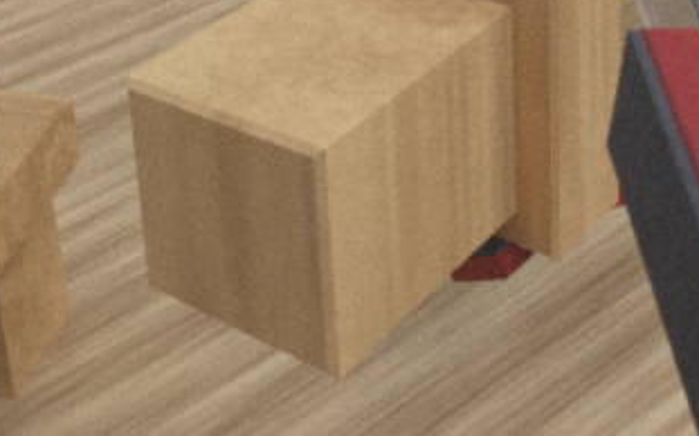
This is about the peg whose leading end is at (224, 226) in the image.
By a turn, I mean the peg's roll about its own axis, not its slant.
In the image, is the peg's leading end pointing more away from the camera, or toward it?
Toward
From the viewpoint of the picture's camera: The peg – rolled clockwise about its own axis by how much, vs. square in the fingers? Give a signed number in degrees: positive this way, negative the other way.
+22
